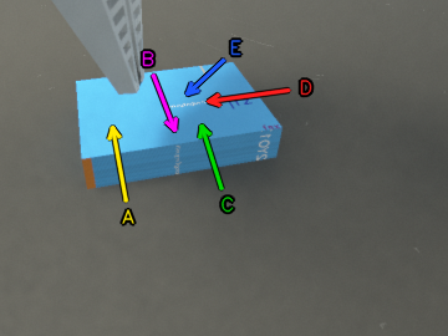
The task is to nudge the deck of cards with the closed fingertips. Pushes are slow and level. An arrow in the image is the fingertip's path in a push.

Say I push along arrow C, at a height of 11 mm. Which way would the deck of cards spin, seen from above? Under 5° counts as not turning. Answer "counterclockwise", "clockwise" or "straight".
counterclockwise
